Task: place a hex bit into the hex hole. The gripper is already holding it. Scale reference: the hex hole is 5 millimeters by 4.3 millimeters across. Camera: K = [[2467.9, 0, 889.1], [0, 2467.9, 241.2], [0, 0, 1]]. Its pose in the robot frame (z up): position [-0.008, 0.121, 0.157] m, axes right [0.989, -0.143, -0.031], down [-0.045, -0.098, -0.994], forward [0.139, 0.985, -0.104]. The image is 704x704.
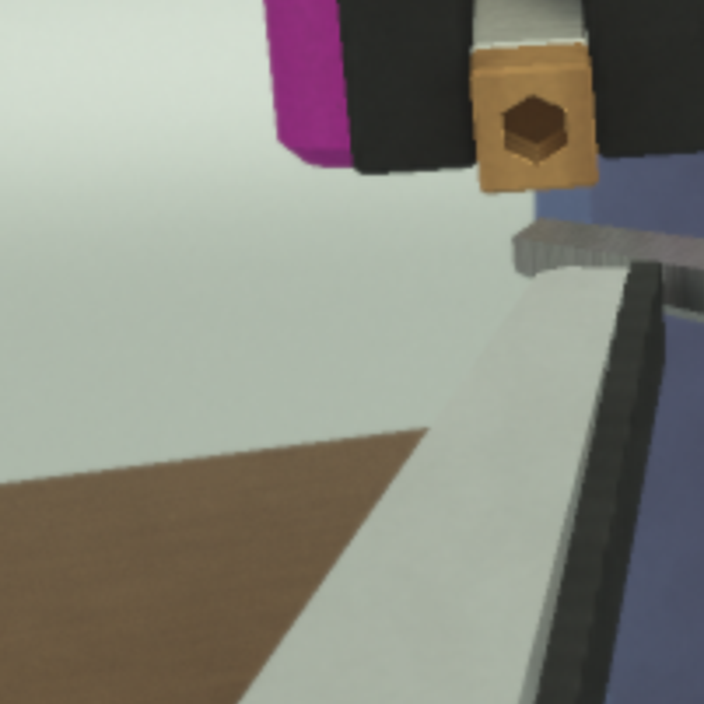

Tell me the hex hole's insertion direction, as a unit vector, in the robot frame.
[0.00, 0.98, 0.21]
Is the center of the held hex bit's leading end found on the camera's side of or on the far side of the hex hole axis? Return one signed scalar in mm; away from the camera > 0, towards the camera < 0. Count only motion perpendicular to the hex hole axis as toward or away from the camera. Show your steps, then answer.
Leading end at (541,251), hex hole at (535,130)
Gap along the axis ≈ 11.9 mm
Pushed straight in, it lands at (539,198)
Its miss has a component of 68.2 px away from the camera
Scale that way ≈ 13.93 px/mm
Offset = 68.2 / 13.93 = 4.9 mm
Answer: 4.9
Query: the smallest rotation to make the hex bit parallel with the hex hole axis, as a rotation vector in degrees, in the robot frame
[15, 3, -13]
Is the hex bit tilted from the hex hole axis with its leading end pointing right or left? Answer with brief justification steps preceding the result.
Leading end at (541,251)
30 mm back along its center line: (675,275)
If it were straight, that would be at (548,425)
The difference has a component of 132.6 px right
At about 18.82 px/mm, that's 132.6 / 18.82 = 7.0 mm
Its back end leans asin(7.0 / 30) = 13° that way, so its leading end points left
Answer: left
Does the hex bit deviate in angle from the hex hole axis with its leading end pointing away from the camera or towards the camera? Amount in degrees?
away, 15°
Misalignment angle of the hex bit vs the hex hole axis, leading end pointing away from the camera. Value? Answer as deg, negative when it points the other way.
15
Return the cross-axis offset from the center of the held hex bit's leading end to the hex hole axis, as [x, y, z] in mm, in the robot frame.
[-0.1, -1.0, 4.8]
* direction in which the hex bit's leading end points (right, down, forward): [-0.37, -0.04, 0.93]
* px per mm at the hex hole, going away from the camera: 14.1
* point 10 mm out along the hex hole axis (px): (536,170)
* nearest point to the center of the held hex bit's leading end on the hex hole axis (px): (537,178)
